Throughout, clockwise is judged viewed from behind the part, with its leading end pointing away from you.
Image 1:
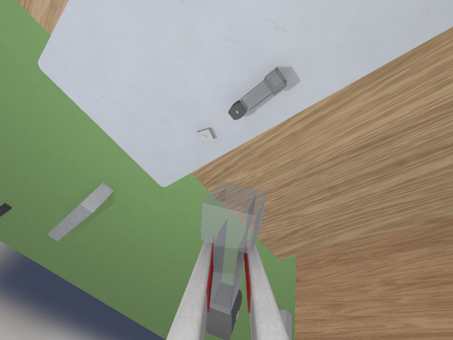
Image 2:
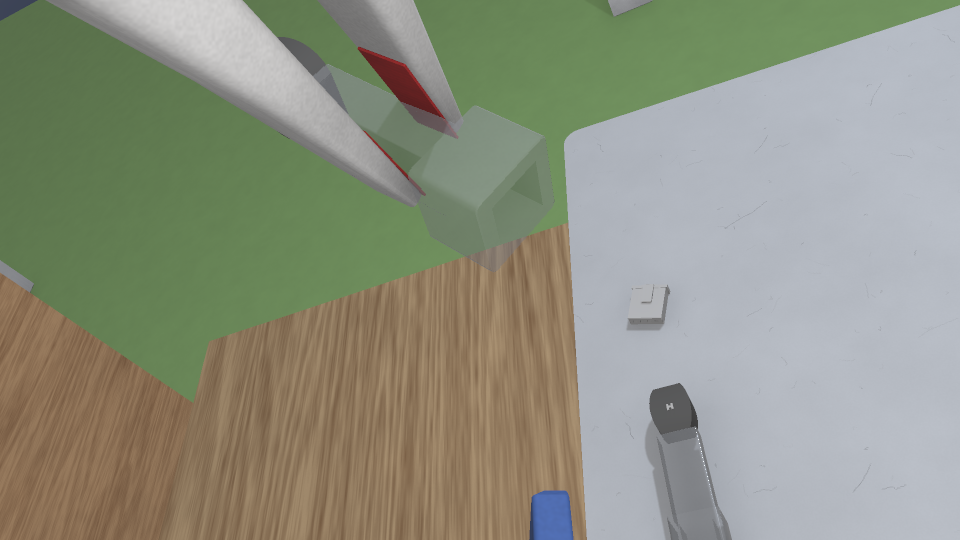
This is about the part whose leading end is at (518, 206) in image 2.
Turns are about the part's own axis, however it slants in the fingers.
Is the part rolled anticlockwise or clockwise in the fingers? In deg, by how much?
18° anticlockwise
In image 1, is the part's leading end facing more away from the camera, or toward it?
toward
